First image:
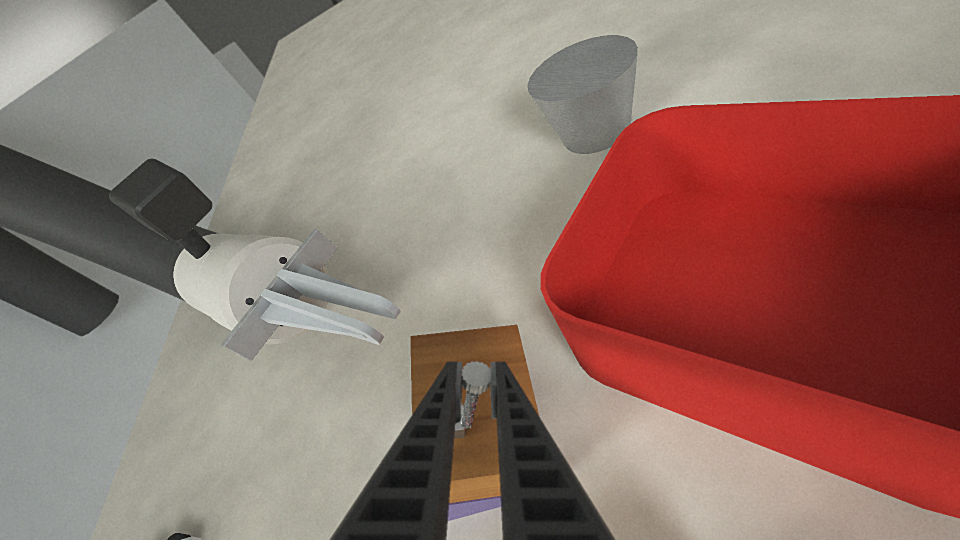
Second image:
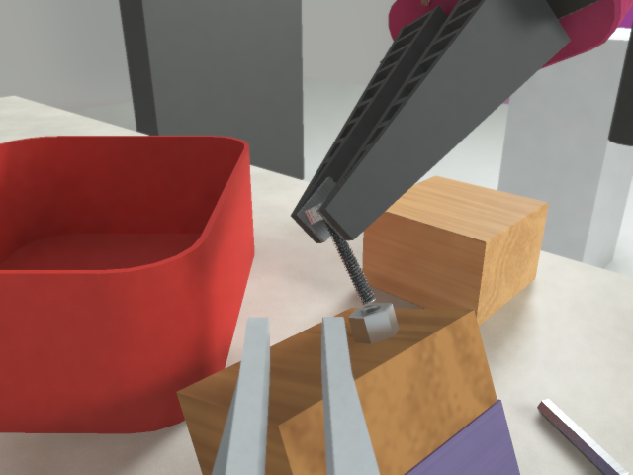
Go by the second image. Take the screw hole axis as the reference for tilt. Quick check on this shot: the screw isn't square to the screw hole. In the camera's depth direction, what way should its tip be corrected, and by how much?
Away from the camera, 3°
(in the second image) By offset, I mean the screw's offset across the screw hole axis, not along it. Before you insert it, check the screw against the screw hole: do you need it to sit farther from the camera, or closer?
Closer
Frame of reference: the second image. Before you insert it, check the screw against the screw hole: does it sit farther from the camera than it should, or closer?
Farther
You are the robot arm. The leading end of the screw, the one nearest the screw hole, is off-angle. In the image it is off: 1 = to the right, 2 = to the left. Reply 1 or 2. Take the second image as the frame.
1
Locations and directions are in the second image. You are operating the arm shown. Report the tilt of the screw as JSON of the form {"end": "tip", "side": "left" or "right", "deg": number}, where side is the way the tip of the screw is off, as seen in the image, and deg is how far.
{"end": "tip", "side": "right", "deg": 10}
